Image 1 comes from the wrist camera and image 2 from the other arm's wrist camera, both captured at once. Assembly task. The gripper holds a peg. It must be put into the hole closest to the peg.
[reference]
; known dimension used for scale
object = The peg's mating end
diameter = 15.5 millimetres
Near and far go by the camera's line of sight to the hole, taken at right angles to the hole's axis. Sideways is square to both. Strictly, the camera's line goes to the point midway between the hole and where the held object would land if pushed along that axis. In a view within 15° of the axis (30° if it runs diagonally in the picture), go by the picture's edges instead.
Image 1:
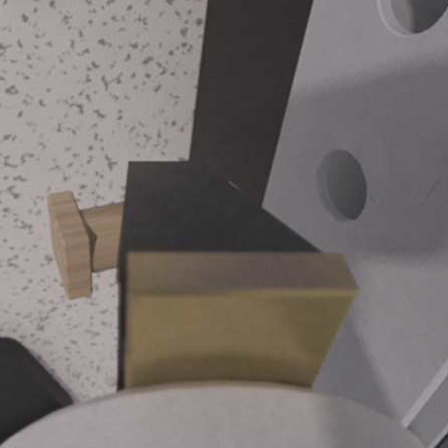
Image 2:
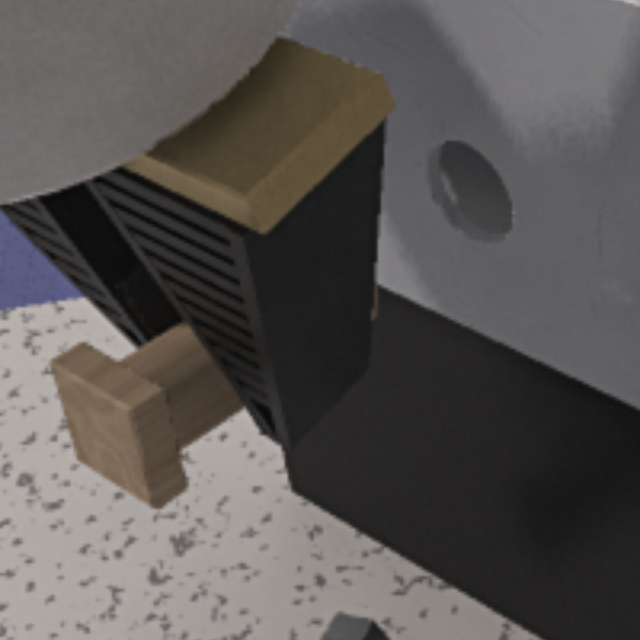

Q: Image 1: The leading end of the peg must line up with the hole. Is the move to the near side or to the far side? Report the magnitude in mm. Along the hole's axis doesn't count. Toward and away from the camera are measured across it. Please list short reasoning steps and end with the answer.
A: Image 1: tip at (238, 210), hole at (339, 186)
Image 2: tip at (350, 278), hole at (468, 192)
Let g be the gap along the axis, d the offset away from image 1's camera, and s the offset downward in image 1
s ≈ 1.7 mm
In image 1 it looks 24.0 mm out along the axis: 0.81 g + 0.59 d = 24.0
In image 2 it looks 1.0 mm across the axis (down is positive): 1.0 d - 0.02 s = 1.0
Solving: g = 28.9 mm, d = 1.0 mm
=> 1.0 mm to the near side

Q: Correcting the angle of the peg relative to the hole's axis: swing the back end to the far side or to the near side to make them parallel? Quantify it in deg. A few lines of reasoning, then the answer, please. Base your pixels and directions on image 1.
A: Tip at (238, 210)
30 mm back along its center line: (126, 233)
If it were straight, that would be at (126, 231)
The difference has a component of 0.4 px to the near side
At about 0.92 px/mm, that's 0.4 / 0.92 = 0.4 mm
Its back end leans asin(0.4 / 30) = 1° that way, so its tip points to the far side
=> 1 deg to the far side

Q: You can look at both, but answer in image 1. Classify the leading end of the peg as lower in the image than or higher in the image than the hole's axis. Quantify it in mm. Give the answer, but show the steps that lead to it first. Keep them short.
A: Tip at (238, 210), hole at (339, 186)
Gap along the axis ≈ 29.0 mm
Pushed straight in, it lands at (338, 192)
Its miss has a component of 6.5 px toward the bottom of the picture
Scale that way ≈ 3.76 px/mm
Offset = 6.5 / 3.76 = 1.7 mm
=> 1.7 mm lower
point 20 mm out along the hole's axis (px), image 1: (271, 198)
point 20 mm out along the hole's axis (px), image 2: (383, 249)
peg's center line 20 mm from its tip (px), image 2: (252, 340)
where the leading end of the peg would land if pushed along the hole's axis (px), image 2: (476, 194)

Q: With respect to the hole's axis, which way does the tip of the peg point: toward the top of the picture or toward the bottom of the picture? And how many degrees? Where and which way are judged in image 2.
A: 1 deg down
